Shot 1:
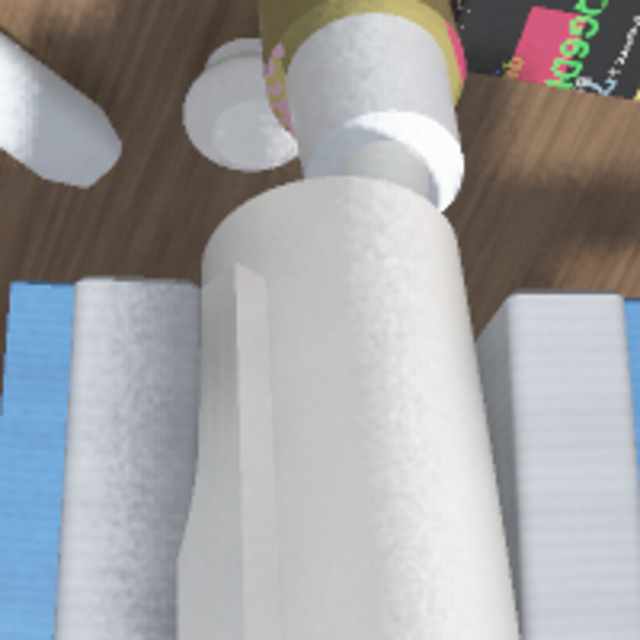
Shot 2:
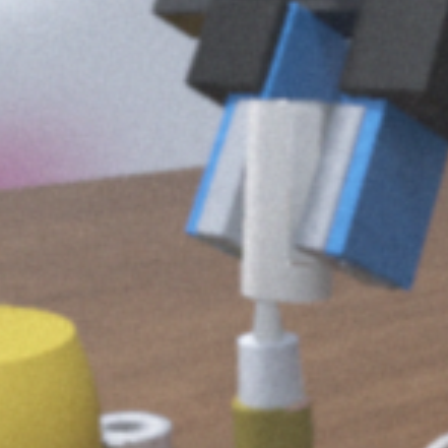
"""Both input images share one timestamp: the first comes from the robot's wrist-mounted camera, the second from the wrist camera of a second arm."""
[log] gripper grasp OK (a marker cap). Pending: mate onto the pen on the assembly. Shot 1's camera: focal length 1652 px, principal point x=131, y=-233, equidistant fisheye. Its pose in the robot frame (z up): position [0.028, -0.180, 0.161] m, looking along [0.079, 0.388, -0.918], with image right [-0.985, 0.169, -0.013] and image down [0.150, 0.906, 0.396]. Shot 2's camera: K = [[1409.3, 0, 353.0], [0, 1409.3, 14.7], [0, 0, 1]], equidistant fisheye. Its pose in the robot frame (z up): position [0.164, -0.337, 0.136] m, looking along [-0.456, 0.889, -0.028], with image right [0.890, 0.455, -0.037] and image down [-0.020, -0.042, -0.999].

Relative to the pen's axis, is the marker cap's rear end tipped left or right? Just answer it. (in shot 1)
Left
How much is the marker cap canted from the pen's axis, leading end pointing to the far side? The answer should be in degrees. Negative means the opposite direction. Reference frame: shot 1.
-6.2
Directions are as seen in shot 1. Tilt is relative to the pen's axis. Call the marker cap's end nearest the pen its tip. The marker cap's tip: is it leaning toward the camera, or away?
toward
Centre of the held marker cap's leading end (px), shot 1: x=330, y=264
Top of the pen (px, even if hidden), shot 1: x=398, y=246
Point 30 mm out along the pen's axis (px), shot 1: x=458, y=585
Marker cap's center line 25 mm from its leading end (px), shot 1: x=355, y=571
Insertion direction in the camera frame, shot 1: [0.01, -0.40, 0.92]
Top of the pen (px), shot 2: x=266, y=299
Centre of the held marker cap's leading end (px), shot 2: x=287, y=296
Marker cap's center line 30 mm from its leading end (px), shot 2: x=293, y=142
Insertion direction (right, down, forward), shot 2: [0.04, 1.00, 0.03]
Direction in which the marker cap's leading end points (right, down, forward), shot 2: [-0.04, 1.00, -0.05]
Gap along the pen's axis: 1.1 mm
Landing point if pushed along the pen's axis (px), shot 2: x=287, y=301
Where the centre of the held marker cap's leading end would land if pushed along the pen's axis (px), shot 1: x=329, y=254
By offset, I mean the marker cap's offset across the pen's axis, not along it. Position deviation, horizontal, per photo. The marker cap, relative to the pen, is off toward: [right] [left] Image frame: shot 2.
Right
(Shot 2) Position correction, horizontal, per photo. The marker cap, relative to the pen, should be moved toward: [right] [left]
Left
